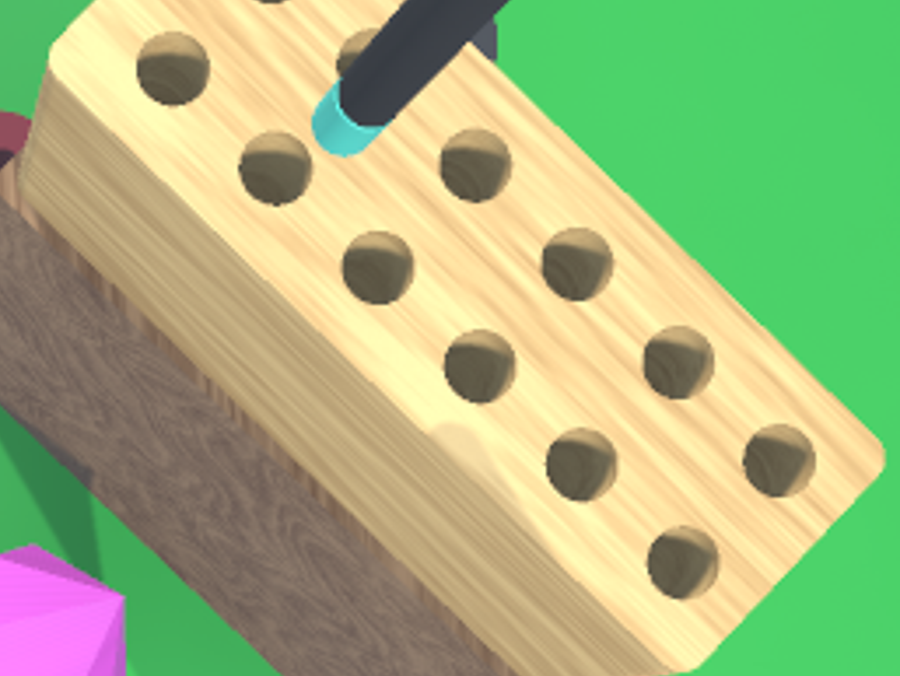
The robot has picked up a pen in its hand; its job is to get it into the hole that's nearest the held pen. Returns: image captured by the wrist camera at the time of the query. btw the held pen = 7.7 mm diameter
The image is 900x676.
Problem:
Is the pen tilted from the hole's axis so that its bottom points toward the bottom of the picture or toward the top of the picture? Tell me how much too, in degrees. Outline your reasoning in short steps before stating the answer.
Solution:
Bottom at (341, 126)
30 mm back along its center line: (423, 35)
If it were straight, that would be at (407, 32)
The difference has a component of 3.1 px toward the bottom of the picture
At about 9.58 px/mm, that's 3.1 / 9.58 = 0.3 mm
Its upper end leans asin(0.3 / 30) = 1° that way, so its bottom points toward the top of the picture
Answer: 1° up
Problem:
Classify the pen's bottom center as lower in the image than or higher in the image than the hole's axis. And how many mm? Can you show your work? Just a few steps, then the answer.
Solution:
Bottom at (341, 126), hole at (275, 168)
Gap along the axis ≈ 26.3 mm
Pushed straight in, it lands at (294, 192)
Its miss has a component of 24.0 px toward the bottom of the picture
Scale that way ≈ 7.64 px/mm
Offset = 24.0 / 7.64 = 3.1 mm
Answer: 3.1 mm lower
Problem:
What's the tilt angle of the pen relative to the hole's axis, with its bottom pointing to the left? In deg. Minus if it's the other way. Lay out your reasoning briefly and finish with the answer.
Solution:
Bottom at (341, 126)
30 mm back along its center line: (423, 35)
If it were straight, that would be at (407, 32)
The difference has a component of 15.9 px to the right
At about 9.48 px/mm, that's 15.9 / 9.48 = 1.7 mm
Its upper end leans asin(1.7 / 30) = 3° that way, so its bottom points to the left
Answer: 3
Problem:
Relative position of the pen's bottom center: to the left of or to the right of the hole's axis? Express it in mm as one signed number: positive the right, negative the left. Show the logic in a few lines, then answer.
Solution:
Bottom at (341, 126), hole at (275, 168)
Gap along the axis ≈ 26.3 mm
Pushed straight in, it lands at (294, 192)
Its miss has a component of 18.6 px to the right
Scale that way ≈ 7.57 px/mm
Offset = 18.6 / 7.57 = 2.5 mm
Answer: 2.5
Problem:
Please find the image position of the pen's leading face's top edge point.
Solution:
(341, 102)
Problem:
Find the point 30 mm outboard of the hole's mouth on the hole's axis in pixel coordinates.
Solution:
(327, 89)
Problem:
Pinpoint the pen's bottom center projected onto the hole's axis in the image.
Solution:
(320, 99)
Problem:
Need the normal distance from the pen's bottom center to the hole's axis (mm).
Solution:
4.0
